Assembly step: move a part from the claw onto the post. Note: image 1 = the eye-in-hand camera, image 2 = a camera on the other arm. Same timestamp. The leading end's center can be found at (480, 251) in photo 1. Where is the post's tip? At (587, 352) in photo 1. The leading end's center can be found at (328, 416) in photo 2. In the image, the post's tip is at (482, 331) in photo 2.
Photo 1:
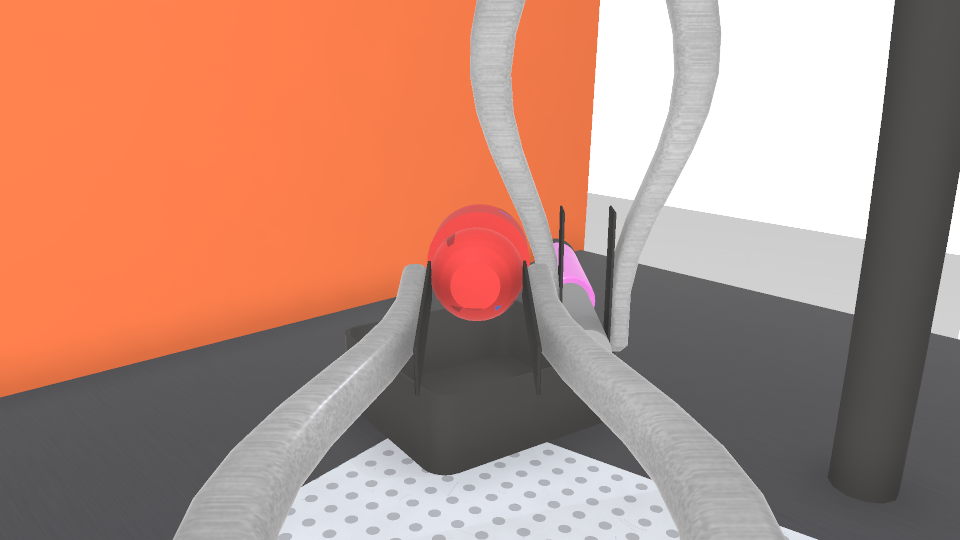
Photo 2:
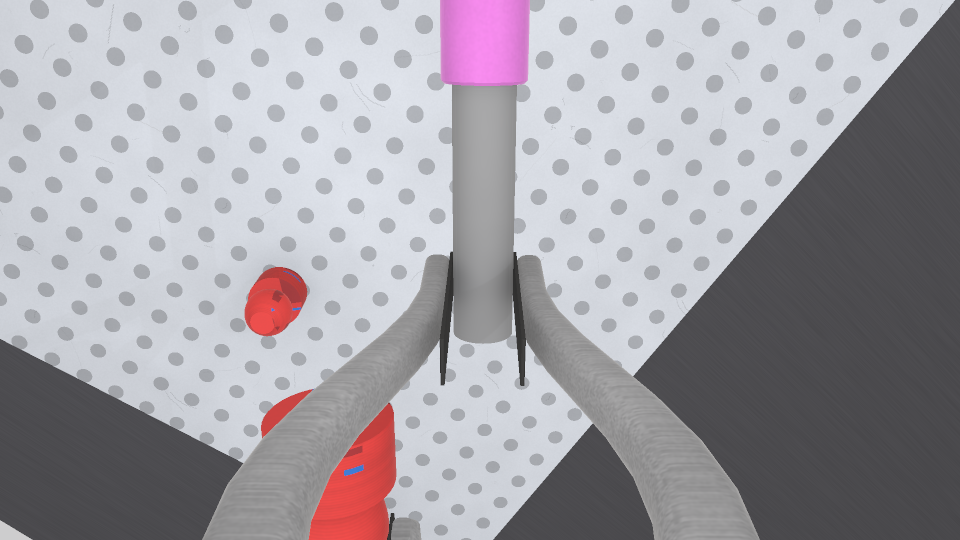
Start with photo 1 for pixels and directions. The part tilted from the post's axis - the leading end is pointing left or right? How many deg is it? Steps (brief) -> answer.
Leading end at (480, 251)
30 mm back along its center line: (476, 279)
If it were straight, that would be at (475, 277)
The difference has a component of 0.2 px right
At about 4.57 px/mm, that's 0.2 / 4.57 = 0.0 mm
Its rear end leans asin(0.0 / 30) = 0° that way
Answer: 0°
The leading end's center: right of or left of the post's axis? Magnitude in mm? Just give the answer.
23.8 mm left
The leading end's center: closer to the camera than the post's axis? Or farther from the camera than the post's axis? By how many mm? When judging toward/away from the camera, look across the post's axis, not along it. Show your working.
Photo 1: leading end at (480, 251), post at (587, 352)
Photo 2: leading end at (328, 416), post at (482, 331)
Let g be the gap along the axis, d the offset away from photo 1's camera, and s the offset to the right in photo 1
s ≈ -23.8 mm
In photo 1 it looks -33.2 mm out along the axis: 0.34 g + 0.93 d + 0.16 s = -33.2
In photo 2 it looks 16.1 mm out along the axis: 0.92 g - 0.39 d + 0.07 s = 16.1
Solving: g = 5.1 mm, d = -33.5 mm
Answer: 33.5 mm closer
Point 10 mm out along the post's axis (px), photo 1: (592, 365)
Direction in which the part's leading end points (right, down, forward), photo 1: [0.03, -0.23, 0.97]
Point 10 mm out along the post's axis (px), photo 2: (482, 372)
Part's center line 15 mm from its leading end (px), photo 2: (333, 483)
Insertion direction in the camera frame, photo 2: [0.00, -0.95, -0.32]
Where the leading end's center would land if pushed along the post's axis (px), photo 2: (326, 391)
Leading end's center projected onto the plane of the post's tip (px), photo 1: (480, 247)
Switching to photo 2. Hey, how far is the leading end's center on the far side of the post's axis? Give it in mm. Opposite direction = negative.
-25.8
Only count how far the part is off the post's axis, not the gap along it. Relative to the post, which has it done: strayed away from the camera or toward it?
toward
